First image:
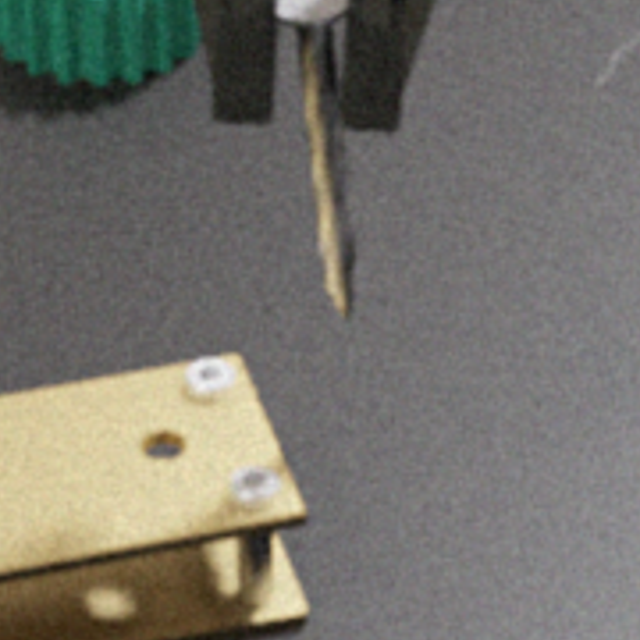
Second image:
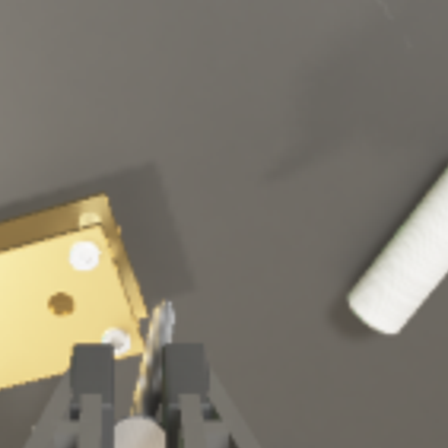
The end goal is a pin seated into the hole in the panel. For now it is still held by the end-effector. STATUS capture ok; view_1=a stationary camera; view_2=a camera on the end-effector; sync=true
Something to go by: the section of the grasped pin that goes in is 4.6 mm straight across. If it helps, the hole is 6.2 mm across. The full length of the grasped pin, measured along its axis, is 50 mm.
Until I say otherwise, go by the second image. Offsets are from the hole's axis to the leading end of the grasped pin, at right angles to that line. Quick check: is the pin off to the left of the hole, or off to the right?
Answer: It's off to the right.
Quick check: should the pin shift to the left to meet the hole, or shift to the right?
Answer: It should shift to the left.
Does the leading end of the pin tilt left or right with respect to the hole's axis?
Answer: Right
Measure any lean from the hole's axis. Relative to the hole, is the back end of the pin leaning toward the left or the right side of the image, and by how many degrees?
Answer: Toward the left side, 5 degrees
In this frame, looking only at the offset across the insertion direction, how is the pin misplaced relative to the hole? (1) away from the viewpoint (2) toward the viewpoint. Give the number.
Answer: 2
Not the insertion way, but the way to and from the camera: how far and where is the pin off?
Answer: 11.6 mm too close to the camera
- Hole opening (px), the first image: [163, 445]
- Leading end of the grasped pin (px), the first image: [346, 319]
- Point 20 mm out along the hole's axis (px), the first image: [160, 325]
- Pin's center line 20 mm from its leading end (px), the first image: [332, 195]
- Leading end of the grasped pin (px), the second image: [166, 300]
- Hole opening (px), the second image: [61, 304]
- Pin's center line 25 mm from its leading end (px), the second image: [154, 363]
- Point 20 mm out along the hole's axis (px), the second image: [52, 351]
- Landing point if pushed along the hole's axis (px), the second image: [167, 269]
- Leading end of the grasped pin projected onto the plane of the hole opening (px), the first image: [345, 403]
